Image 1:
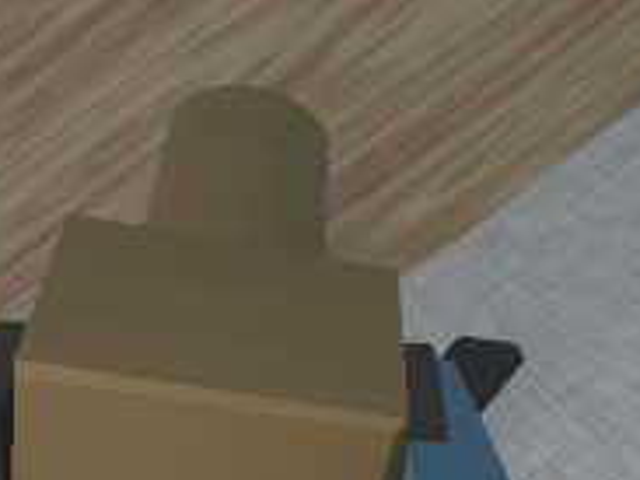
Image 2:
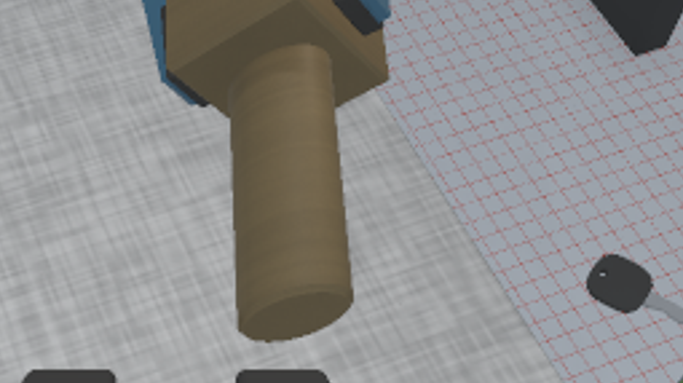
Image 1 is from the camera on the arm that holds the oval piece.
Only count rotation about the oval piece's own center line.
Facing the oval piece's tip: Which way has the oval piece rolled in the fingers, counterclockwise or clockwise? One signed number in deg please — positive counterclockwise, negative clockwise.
7

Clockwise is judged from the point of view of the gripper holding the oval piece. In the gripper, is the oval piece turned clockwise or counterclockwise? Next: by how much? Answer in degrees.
clockwise, 7°
